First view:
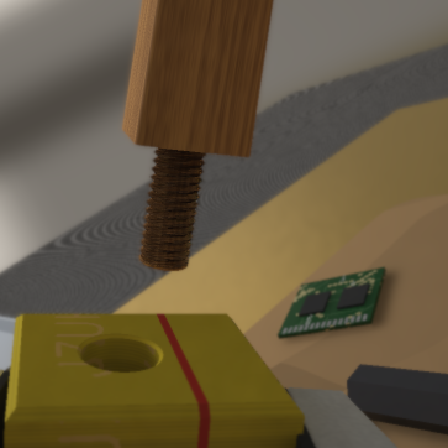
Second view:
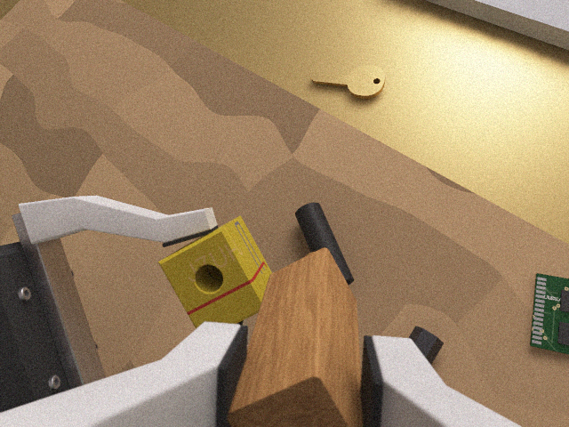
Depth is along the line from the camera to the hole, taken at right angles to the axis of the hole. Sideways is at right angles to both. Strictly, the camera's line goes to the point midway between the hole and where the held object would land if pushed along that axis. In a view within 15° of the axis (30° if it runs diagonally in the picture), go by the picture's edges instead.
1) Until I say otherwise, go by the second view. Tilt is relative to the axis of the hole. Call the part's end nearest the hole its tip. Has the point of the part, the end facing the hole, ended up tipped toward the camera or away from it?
Toward the camera
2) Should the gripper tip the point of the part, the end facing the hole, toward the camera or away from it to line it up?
Away from it
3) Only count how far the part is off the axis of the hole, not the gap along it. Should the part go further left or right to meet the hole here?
left
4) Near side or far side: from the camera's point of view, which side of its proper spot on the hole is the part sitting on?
Near side
